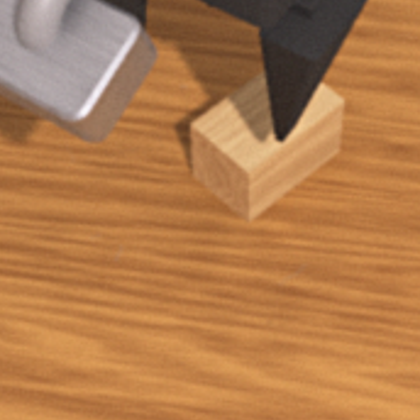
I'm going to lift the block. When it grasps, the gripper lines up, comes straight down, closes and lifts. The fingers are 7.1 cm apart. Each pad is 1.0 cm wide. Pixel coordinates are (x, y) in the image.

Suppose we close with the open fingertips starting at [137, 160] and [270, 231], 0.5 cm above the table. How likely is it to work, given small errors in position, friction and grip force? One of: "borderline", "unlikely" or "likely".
unlikely
